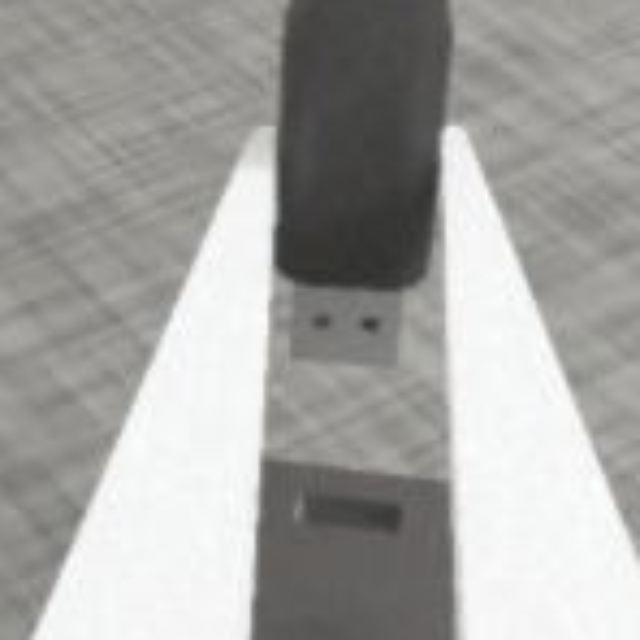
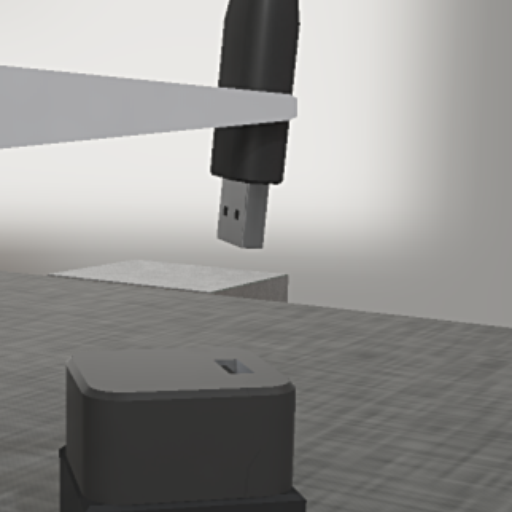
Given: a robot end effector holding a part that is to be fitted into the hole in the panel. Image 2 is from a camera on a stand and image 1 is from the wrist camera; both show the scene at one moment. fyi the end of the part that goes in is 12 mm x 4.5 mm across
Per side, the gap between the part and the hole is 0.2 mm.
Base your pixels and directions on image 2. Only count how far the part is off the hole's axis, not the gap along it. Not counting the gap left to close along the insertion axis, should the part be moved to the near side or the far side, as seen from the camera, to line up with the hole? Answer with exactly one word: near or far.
near
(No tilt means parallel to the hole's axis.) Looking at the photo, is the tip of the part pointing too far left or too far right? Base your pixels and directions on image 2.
It's pointing too far left.
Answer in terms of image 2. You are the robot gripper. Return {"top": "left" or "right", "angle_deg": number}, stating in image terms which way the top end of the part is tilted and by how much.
{"top": "right", "angle_deg": 4.2}
